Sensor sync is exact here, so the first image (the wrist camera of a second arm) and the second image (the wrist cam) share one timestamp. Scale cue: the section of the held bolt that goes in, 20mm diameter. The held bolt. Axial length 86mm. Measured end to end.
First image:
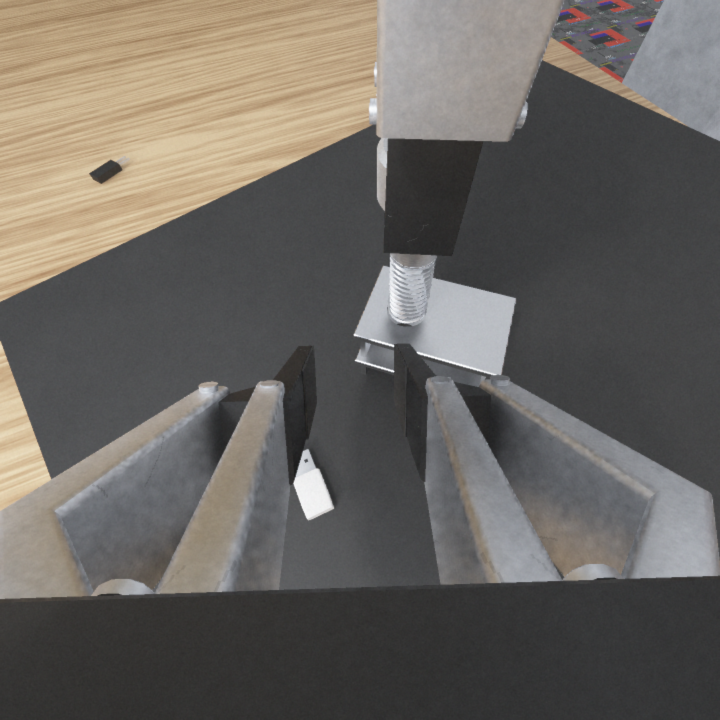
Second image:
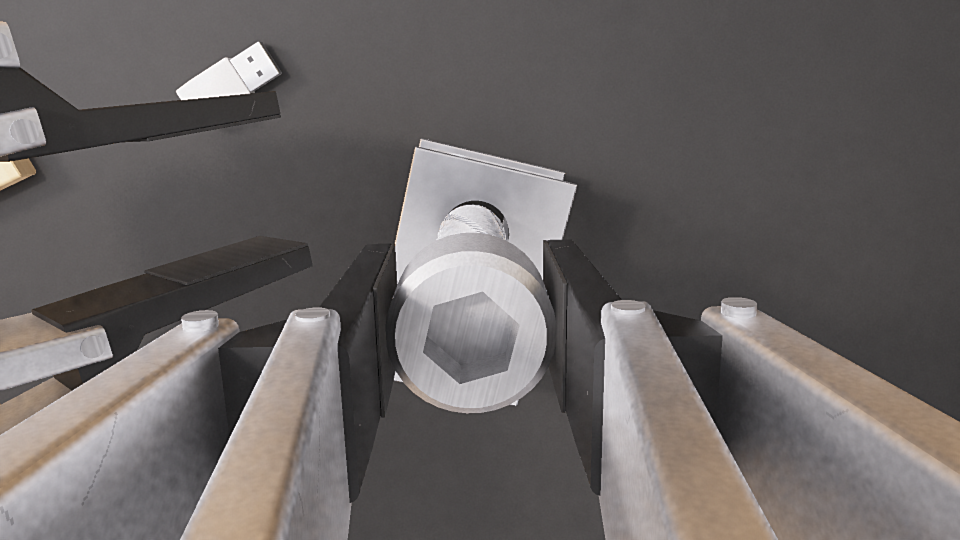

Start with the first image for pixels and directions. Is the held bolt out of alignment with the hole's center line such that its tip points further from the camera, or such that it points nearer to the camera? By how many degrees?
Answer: 1 degree further

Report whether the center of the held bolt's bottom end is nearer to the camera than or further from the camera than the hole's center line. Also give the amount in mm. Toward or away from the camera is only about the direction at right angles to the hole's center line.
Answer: 1.2 mm nearer
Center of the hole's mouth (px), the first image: (406, 310)
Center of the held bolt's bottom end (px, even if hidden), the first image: (407, 308)
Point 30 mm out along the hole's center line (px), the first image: (412, 270)
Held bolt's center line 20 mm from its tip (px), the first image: (410, 282)
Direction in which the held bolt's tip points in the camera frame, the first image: [0.04, 0.48, 0.88]
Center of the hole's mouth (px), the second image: (475, 234)
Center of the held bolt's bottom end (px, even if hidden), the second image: (471, 236)
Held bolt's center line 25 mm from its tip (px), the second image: (471, 256)
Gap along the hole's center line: 3.2 mm
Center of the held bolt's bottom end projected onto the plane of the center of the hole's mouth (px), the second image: (471, 234)
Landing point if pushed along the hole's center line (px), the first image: (406, 312)
